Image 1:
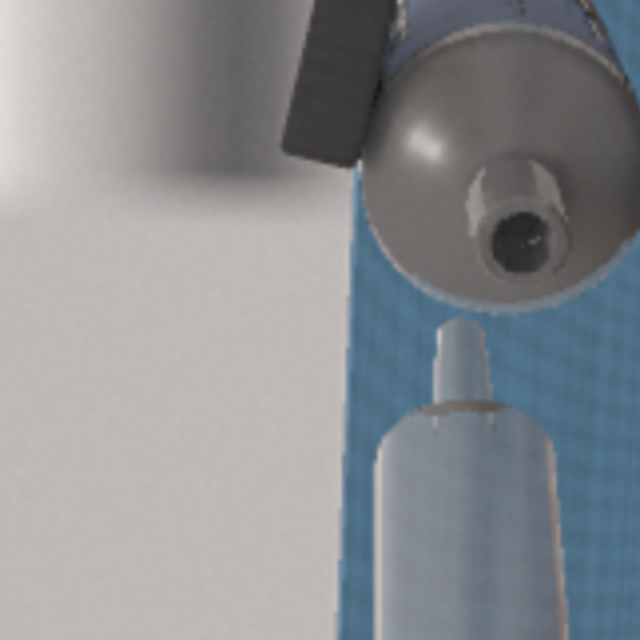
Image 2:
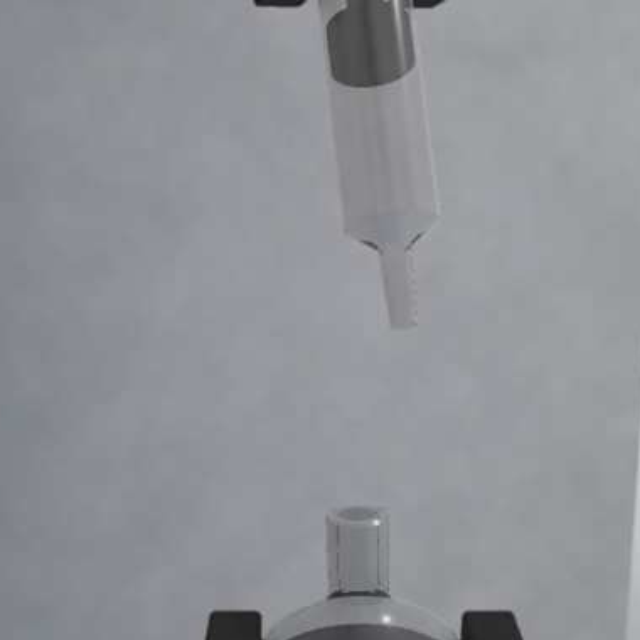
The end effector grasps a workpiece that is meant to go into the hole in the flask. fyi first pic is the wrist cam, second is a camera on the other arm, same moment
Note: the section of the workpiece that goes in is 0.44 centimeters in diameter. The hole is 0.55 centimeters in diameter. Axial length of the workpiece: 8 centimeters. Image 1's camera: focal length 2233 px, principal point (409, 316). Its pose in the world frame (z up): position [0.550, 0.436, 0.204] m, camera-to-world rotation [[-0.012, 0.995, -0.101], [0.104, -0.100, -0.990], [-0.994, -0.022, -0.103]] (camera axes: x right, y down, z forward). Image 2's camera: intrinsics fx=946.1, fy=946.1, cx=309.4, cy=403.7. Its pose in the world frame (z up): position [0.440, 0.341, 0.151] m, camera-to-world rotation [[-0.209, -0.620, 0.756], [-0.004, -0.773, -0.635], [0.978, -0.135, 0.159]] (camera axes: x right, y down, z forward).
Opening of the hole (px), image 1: (522, 243)
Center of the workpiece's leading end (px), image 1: (460, 335)
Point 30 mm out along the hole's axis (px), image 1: (551, 378)
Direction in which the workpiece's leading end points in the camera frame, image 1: [-0.01, -0.66, 0.75]
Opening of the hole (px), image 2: (357, 513)
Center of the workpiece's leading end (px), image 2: (404, 326)
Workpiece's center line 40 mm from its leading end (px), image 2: (368, 32)
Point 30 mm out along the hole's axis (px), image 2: (351, 287)
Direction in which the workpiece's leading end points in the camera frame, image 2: [0.10, 0.99, -0.14]
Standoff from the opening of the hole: 24.8 mm
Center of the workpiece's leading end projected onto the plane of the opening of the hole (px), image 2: (406, 511)
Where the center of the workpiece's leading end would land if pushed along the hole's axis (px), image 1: (447, 228)
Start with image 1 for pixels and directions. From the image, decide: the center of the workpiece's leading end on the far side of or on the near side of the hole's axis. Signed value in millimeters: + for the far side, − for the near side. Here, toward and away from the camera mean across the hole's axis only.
-2.5
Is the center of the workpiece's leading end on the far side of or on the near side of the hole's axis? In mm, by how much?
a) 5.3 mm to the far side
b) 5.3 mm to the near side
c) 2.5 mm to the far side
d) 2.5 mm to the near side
d
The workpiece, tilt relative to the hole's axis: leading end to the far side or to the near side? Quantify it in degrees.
Near side, 20 degrees
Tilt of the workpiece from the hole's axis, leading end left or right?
Right
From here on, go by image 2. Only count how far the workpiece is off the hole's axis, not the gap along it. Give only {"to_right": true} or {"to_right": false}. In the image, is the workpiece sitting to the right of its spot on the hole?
{"to_right": true}
